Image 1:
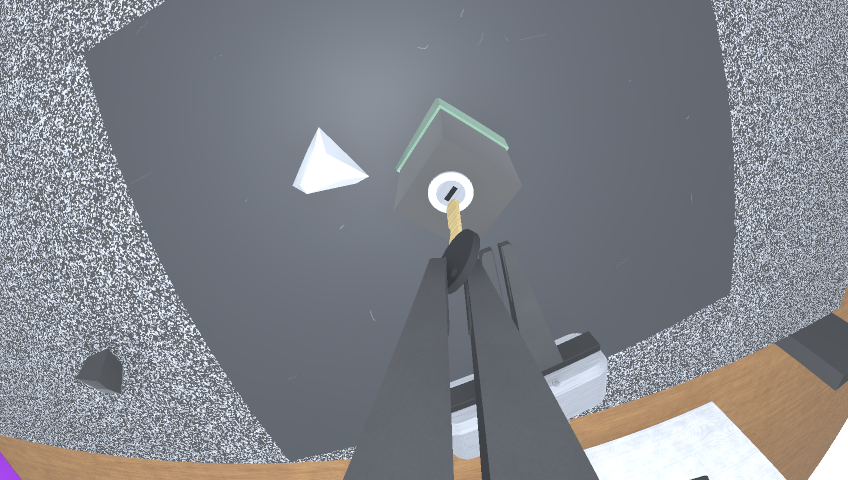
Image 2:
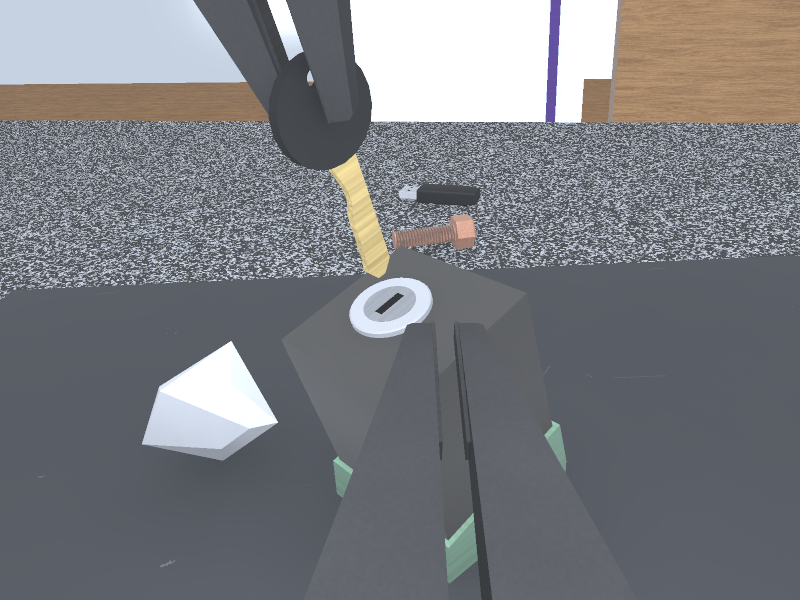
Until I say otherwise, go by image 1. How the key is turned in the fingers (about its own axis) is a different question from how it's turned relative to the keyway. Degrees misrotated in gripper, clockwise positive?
+32°
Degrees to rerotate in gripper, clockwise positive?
-32°
